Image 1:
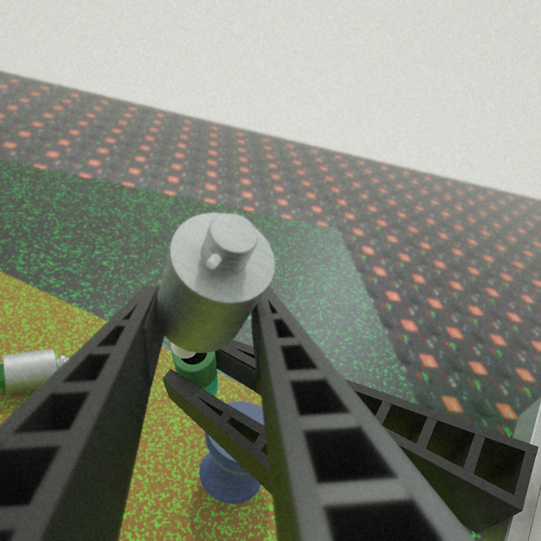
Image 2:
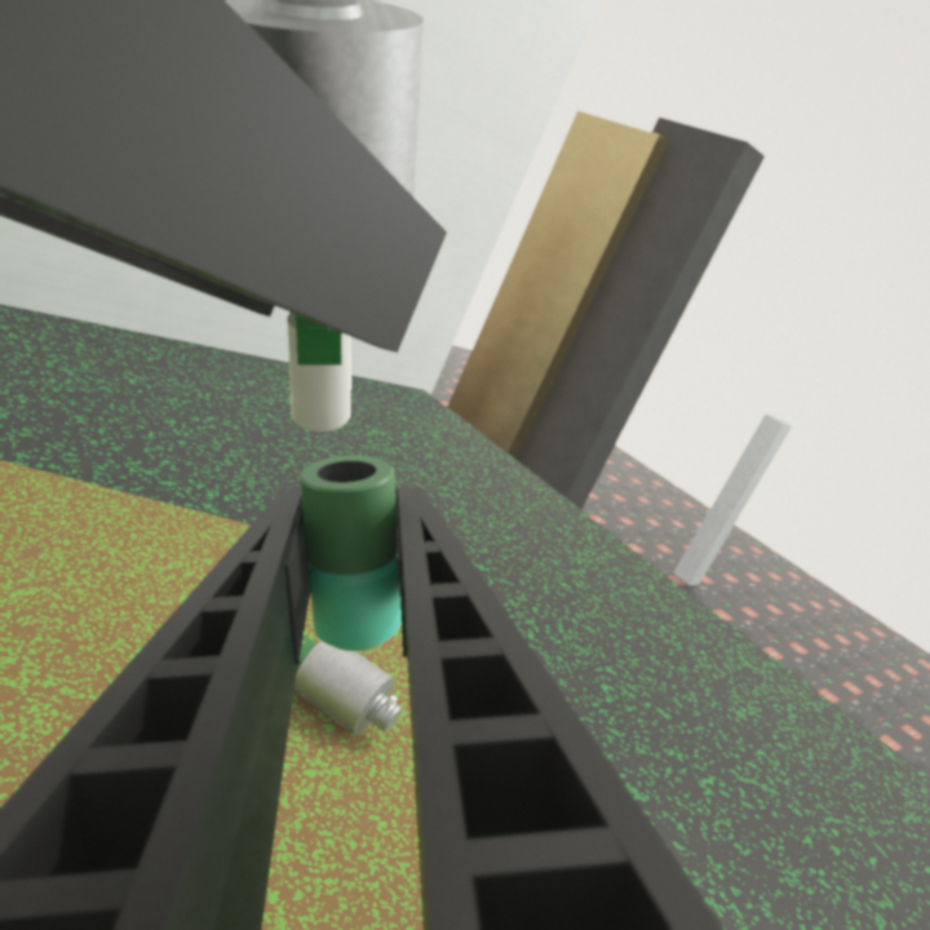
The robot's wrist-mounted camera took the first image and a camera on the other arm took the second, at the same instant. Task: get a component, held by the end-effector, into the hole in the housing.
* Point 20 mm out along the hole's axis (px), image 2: (338, 348)
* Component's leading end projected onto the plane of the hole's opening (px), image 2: (325, 472)
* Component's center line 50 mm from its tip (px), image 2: (313, 61)
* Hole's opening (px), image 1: (193, 352)
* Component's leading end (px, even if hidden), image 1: (184, 346)

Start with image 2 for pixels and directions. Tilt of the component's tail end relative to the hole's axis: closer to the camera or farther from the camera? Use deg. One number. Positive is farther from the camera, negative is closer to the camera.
-16

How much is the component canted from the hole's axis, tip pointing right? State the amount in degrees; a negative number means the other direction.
-3
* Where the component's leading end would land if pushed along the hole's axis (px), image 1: (187, 359)
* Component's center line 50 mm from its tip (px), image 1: (219, 267)
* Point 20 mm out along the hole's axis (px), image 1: (188, 322)
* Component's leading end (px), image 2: (321, 415)
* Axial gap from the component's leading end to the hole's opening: 9.5 mm

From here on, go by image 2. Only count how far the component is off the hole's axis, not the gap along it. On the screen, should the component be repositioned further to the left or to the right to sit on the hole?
It should be repositioned further to the right.

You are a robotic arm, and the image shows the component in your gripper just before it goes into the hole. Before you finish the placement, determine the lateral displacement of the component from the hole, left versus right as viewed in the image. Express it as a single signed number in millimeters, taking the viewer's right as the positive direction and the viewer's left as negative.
-3.4 mm
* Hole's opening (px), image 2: (346, 471)
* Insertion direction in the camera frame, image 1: [-0.04, 0.61, 0.79]

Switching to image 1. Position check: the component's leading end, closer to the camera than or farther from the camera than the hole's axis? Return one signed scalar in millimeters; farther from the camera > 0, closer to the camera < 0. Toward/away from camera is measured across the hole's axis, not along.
-2.3

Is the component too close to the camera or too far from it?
Too close
